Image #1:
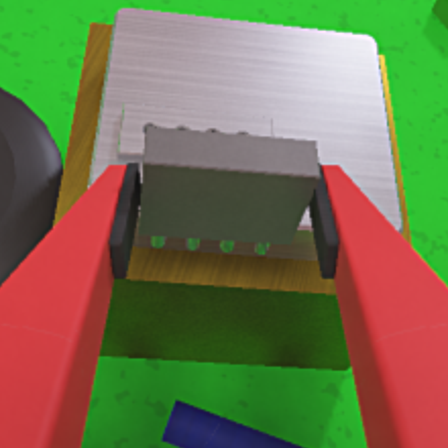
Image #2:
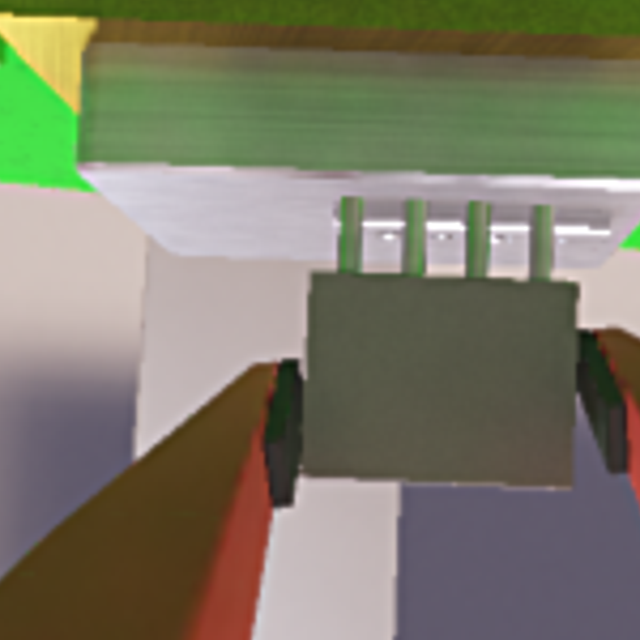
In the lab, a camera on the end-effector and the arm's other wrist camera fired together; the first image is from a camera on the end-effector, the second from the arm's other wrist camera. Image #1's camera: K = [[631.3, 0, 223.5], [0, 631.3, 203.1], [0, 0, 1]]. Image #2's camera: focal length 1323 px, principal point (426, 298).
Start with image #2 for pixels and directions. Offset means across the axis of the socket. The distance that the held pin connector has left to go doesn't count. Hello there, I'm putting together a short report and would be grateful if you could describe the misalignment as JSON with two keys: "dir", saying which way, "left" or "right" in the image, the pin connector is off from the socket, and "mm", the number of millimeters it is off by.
{"dir": "left", "mm": 3.2}

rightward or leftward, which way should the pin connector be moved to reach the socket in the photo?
rightward

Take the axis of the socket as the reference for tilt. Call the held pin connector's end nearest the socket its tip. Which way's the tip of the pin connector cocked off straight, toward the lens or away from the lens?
Toward

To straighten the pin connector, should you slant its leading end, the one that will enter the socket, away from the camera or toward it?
away

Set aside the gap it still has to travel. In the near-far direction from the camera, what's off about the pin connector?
It's too near the camera.

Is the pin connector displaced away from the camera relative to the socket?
No

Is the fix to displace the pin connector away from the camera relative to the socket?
Yes
